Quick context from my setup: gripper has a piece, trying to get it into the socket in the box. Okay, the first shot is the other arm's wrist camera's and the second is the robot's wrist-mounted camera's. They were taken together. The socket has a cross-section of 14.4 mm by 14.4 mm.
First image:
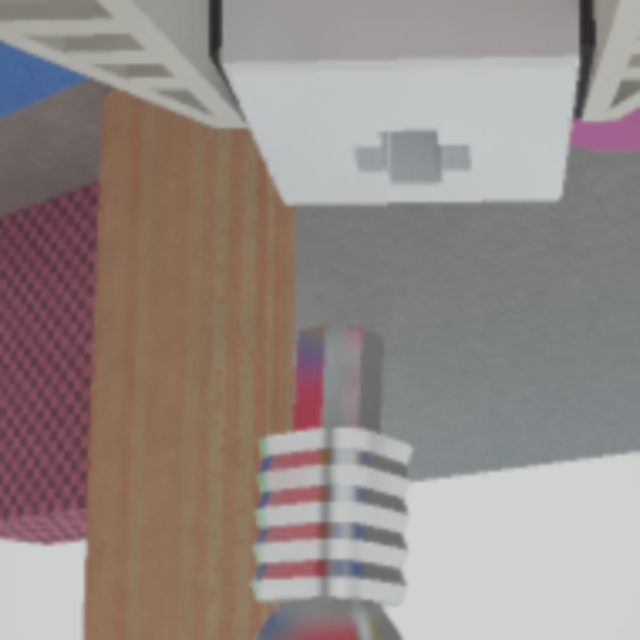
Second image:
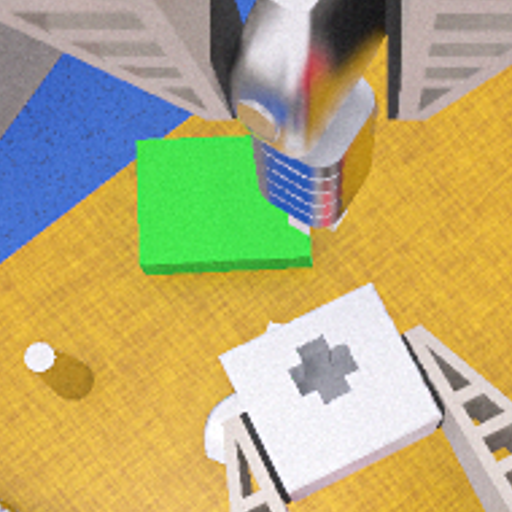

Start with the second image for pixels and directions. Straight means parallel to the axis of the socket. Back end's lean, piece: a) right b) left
a
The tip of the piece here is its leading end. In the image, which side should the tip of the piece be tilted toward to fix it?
Right
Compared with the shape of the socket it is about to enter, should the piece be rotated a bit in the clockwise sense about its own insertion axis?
Yes
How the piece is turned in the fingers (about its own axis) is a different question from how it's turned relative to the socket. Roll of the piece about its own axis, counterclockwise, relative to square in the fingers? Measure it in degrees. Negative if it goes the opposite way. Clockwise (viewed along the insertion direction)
-31
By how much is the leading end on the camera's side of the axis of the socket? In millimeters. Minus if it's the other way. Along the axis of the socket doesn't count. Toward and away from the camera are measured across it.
-32.0
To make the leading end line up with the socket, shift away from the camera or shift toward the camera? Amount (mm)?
toward, 32.0 mm
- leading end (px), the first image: [340, 338]
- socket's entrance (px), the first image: [412, 159]
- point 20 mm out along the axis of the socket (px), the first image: [412, 312]
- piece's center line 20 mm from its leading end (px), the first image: [334, 467]
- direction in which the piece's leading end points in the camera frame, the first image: [0.02, -0.99, 0.15]
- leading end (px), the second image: [315, 207]
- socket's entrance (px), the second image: [323, 369]
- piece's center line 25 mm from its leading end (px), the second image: [314, 151]
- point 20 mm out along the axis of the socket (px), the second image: [320, 345]
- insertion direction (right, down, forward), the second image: [-0.03, 0.14, 0.99]
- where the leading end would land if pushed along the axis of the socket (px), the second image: [317, 232]
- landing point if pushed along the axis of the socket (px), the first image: [340, 249]
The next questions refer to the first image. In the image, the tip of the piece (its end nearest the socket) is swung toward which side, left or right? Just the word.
right
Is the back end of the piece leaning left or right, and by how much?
Left, 2°
